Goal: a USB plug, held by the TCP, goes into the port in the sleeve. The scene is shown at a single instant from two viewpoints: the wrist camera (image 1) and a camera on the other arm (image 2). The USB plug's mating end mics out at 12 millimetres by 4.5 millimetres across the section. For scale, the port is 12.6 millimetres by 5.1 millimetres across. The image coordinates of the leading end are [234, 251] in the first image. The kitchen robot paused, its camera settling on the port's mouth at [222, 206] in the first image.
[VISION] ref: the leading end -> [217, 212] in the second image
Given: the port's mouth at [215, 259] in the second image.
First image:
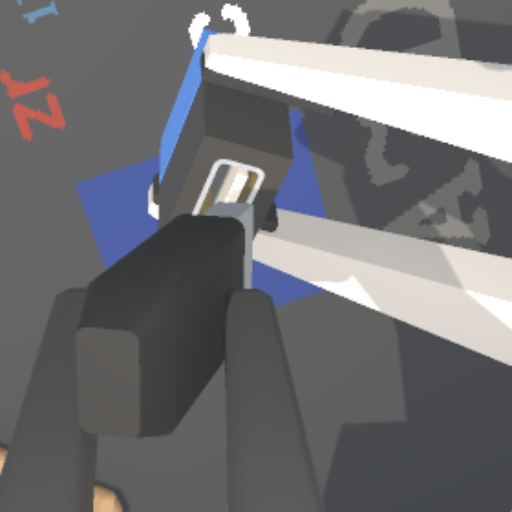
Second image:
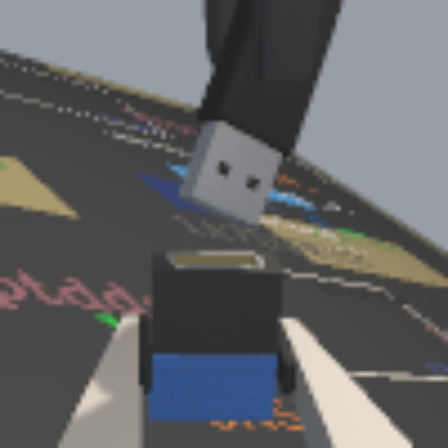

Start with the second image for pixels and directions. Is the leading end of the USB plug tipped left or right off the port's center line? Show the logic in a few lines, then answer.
Leading end at [217, 212]
20 mm back along its center line: [260, 89]
If it were straight, that would be at [222, 75]
The difference has a component of 39.6 px right
At about 6.87 px/mm, that's 39.6 / 6.87 = 5.8 mm
Its rear end leans asin(5.8 / 20) = 17° that way, so its leading end points left
So: left
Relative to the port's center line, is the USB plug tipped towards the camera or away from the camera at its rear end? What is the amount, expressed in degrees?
away, 27 degrees
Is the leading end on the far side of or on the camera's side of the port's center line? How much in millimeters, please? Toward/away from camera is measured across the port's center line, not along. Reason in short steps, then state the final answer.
The second image: leading end at [217, 212], port at [215, 259]
The first image: leading end at [234, 251], port at [222, 206]
Let g be the gap along the axis, d the offset away from the second image's camera, and s the offset to the right in the second image
s ≈ 0.0 mm
In the second image it looks 6.8 mm out along the axis: 0.96 g + 0.3 d = 6.8
In the first image it looks 1.3 mm across the axis (right is positive): -0.89 d + 0.45 s = 1.3
Solving: g = 7.5 mm, d = -1.5 mm
So: camera's side, 1.5 mm
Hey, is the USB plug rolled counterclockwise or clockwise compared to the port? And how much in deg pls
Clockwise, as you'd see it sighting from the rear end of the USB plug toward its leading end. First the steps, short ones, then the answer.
Across its leading end, its midline runs from [183, 196] to [249, 228]
Matched to the port, that would run from [179, 198] to [255, 227]
So it's rolled about 22° counterclockwise
So: counterclockwise, 22 degrees
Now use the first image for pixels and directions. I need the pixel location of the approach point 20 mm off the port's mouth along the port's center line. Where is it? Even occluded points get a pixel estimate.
[225, 321]
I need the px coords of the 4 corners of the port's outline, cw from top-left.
[220, 162], [260, 173], [224, 247], [187, 237]
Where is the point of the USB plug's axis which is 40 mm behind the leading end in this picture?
[124, 366]
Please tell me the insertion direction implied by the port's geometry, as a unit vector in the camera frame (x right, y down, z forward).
[0.00, -0.75, 0.67]
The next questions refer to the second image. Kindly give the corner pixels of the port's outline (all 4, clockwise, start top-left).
[172, 254], [255, 255], [259, 265], [174, 264]
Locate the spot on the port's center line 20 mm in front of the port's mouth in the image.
[221, 126]
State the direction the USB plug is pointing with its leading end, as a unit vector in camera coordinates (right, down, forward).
[-0.35, 0.93, -0.13]
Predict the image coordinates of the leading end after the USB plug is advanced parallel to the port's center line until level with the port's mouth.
[215, 262]
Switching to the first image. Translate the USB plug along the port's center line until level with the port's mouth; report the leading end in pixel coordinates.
[233, 210]
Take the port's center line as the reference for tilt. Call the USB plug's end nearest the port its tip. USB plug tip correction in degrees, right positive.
-14
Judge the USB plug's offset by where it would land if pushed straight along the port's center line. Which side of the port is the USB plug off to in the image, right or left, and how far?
Right, 1.3 mm
